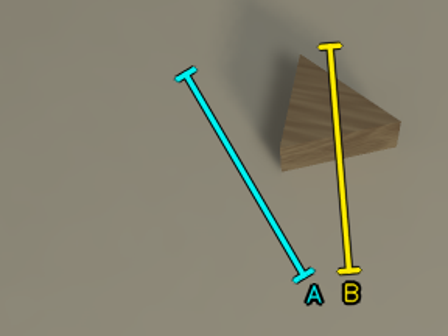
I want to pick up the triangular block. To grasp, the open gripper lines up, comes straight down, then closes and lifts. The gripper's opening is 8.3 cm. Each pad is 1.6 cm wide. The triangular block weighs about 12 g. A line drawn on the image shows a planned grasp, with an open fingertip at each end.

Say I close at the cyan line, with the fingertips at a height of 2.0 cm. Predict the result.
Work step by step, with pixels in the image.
Open fingertips: [185, 74] and [303, 275]
Way in: clear.
Between the pads: nothing. They close 0.6 cm to the side of it.
Answer: The fingers miss it, and close on air.
